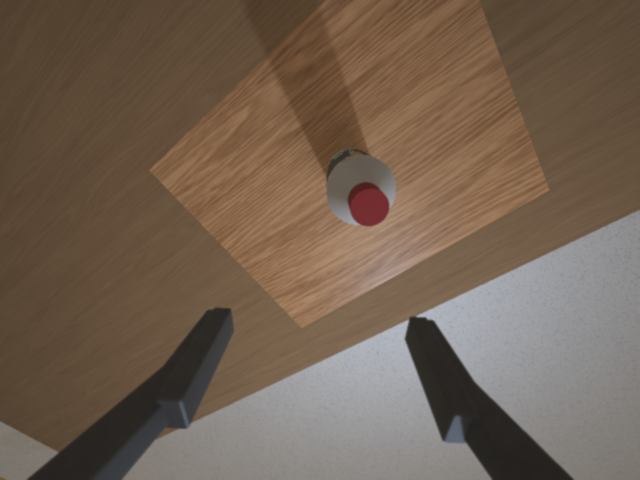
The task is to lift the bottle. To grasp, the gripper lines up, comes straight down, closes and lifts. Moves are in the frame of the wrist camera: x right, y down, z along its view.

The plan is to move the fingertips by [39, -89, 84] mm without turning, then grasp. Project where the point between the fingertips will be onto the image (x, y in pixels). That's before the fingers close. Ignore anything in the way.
[370, 169]

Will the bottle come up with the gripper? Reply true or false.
false

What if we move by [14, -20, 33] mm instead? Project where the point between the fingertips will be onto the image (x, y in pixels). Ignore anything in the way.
[344, 267]

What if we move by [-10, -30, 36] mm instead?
[301, 250]

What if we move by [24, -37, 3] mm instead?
[374, 235]
